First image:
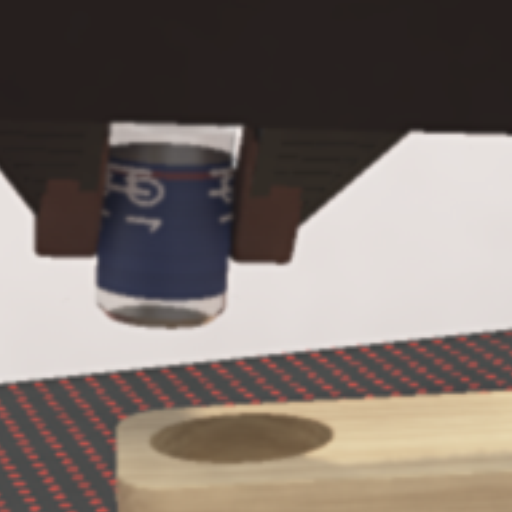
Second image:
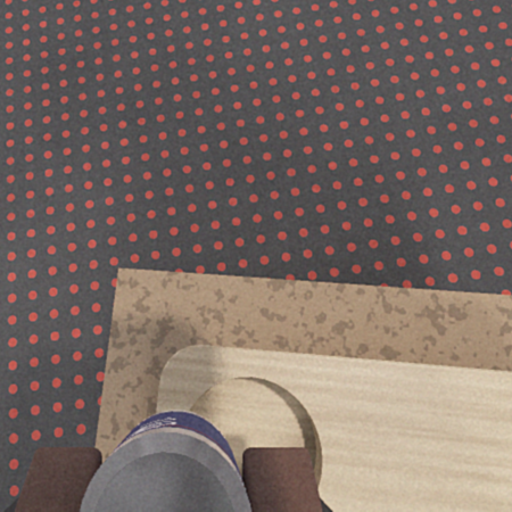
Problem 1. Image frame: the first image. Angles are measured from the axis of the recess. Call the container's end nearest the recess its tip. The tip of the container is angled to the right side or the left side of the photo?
It is angled to the left side.
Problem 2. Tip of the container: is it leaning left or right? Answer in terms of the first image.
Left.
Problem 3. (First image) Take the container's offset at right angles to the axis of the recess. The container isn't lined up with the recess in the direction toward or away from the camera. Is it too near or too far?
Too near
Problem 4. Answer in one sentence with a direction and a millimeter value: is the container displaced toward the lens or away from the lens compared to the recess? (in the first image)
It is displaced 2 mm toward the lens.
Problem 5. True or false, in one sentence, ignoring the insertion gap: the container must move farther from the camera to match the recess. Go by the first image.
True, it must move farther from the camera.
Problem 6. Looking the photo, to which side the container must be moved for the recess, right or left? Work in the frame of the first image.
Right
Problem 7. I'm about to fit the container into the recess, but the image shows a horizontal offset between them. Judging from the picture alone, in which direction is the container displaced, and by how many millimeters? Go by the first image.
Left, 12 mm.
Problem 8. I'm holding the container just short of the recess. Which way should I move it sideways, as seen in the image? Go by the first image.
Right.
